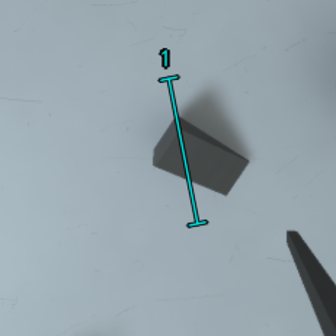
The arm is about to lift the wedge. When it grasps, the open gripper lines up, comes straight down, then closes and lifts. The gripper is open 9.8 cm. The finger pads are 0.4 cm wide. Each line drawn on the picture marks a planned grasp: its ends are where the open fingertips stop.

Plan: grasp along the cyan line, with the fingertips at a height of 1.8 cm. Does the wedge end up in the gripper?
No.
